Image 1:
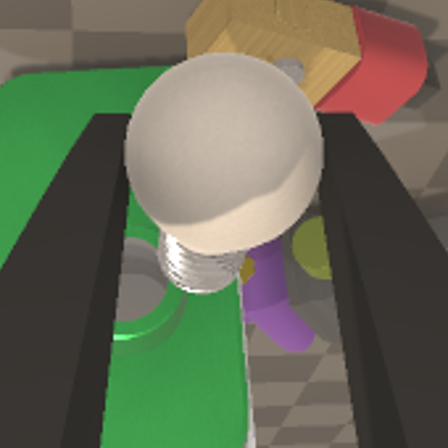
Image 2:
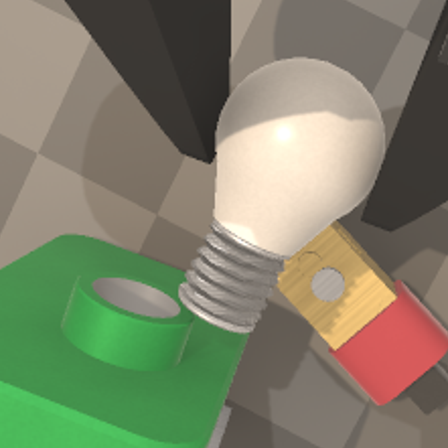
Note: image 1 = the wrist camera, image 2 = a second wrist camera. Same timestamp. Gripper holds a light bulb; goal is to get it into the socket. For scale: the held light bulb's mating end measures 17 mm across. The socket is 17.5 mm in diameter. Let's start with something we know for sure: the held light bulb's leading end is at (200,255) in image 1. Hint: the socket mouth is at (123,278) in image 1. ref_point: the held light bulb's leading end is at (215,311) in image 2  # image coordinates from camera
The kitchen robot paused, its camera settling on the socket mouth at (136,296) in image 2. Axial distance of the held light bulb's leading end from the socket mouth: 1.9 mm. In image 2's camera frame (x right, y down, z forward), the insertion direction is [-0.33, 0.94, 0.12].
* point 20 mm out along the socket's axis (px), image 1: (114,229)
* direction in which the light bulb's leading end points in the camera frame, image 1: [-0.11, 0.61, 0.78]
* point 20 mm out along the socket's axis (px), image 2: (170,199)
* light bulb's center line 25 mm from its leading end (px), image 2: (272,196)
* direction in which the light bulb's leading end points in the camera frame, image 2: [-0.44, 0.89, 0.11]
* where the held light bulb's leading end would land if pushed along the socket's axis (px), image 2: (211,320)
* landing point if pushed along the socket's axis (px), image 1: (200,259)
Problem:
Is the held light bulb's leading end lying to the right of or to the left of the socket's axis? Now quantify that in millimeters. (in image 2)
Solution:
15.1 mm right
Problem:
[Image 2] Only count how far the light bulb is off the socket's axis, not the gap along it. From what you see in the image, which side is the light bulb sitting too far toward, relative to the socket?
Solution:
The right
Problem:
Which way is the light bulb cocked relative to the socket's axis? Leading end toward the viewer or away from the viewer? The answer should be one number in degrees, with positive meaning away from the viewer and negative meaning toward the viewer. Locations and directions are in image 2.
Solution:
0
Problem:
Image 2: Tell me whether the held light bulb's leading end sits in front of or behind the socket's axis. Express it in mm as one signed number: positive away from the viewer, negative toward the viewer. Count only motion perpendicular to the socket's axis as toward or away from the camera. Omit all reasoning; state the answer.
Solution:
1.4
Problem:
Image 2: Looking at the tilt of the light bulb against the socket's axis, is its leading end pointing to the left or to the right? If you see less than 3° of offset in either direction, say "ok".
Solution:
left
